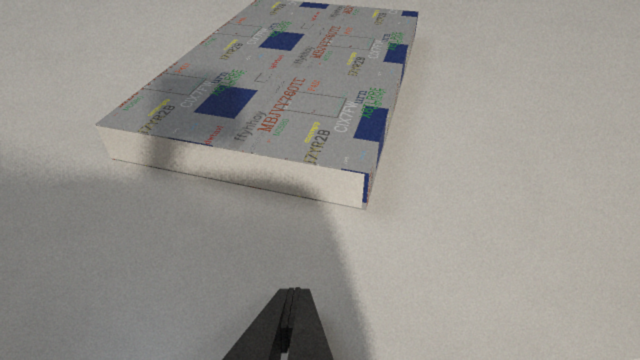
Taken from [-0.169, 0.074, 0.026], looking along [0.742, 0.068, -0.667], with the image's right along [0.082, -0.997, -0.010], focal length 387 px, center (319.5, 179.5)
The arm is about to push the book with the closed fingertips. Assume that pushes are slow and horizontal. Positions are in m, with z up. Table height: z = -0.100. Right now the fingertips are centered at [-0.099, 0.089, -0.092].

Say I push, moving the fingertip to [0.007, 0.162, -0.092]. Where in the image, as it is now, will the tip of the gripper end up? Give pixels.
[189, 119]

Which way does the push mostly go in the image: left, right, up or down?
up

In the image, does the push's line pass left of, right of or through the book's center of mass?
Left of it

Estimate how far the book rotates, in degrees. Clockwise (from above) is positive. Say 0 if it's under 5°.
18

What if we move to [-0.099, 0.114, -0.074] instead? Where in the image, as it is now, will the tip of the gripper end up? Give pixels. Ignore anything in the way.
[214, 261]
